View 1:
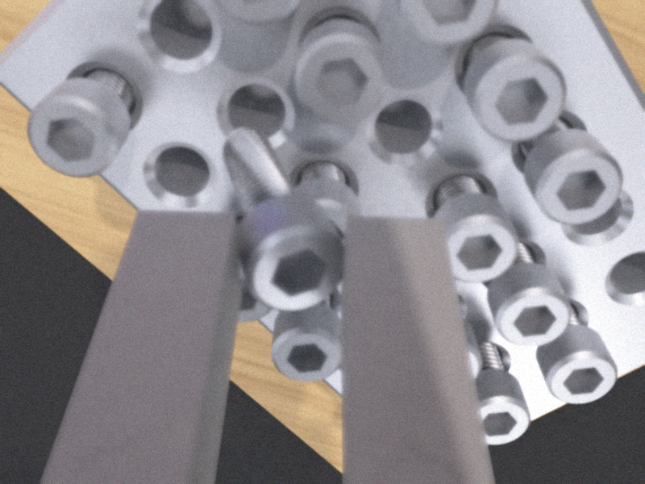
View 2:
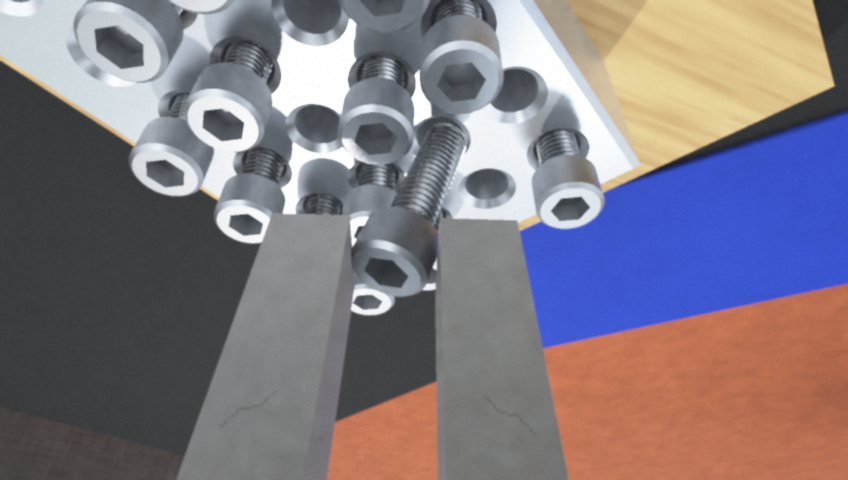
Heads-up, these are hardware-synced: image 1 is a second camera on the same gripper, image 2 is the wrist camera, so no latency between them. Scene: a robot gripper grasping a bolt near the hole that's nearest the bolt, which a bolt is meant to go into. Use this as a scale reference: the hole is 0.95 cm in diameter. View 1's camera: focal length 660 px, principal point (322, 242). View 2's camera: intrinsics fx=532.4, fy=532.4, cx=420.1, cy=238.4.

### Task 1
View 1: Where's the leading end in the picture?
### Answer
(245, 148)
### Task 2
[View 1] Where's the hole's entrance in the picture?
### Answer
(255, 115)
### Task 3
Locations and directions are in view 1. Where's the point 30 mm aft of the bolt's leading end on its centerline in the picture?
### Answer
(291, 255)
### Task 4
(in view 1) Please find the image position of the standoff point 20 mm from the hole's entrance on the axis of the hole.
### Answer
(242, 170)
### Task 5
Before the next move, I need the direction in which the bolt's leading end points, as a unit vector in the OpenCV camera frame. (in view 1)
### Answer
[-0.28, -0.54, 0.79]
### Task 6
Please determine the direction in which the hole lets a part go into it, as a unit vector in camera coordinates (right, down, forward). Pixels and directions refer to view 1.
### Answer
[0.00, -0.53, 0.85]
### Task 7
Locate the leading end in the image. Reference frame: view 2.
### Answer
(447, 139)
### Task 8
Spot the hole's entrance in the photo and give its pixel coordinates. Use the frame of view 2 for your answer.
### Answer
(439, 141)
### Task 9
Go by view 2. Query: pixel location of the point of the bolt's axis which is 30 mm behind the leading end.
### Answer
(394, 254)
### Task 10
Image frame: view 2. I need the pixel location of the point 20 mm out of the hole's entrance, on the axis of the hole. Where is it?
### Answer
(439, 215)
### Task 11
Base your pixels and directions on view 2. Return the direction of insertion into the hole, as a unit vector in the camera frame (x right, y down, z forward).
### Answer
[0.02, -0.77, 0.64]
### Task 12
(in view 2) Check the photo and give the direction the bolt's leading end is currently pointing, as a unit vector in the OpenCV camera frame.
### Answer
[0.30, -0.71, 0.64]
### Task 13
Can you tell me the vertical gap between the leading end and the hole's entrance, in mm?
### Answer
4 mm
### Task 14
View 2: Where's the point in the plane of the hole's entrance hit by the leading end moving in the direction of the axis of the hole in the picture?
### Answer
(447, 125)
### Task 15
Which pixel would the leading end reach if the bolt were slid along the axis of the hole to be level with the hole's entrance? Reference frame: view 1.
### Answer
(248, 138)
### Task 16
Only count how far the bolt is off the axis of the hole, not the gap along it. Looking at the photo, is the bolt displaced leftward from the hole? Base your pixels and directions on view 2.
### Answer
No
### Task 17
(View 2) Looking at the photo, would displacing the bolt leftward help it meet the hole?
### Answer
Yes
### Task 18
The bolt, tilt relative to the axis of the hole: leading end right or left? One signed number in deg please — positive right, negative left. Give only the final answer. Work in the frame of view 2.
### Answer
+16
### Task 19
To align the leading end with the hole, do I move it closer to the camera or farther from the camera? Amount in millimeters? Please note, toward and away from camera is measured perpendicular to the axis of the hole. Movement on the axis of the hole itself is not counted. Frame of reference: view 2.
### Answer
farther, 4 mm
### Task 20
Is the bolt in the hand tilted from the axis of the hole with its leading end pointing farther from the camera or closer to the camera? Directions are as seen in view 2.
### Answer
farther
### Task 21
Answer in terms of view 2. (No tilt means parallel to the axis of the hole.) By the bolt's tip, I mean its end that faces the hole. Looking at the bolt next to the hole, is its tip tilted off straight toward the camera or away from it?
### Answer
Its tip is tilted off away from the camera.
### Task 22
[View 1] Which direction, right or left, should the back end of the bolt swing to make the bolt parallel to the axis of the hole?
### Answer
left
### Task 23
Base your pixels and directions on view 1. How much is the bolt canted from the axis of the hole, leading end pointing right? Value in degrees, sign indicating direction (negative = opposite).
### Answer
-16
